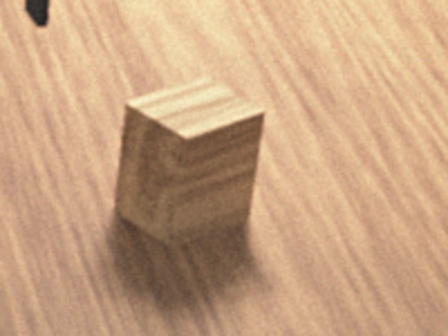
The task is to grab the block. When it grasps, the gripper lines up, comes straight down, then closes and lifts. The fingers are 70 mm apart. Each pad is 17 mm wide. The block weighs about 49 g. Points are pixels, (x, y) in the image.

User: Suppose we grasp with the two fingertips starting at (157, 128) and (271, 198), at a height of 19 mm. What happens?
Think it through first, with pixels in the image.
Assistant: Way in: clear.
The fingers overlap it by 32 mm from their tips.
Width at the pads: 36 mm
Once gripped, the pads press on it head-on.
Weight: about 49 g
Center of mass: (188, 161), 18 mm horizontally from the middle of where it's gripped
The pads can hold that.
Answer: It's held firmly, and lifts cleanly.
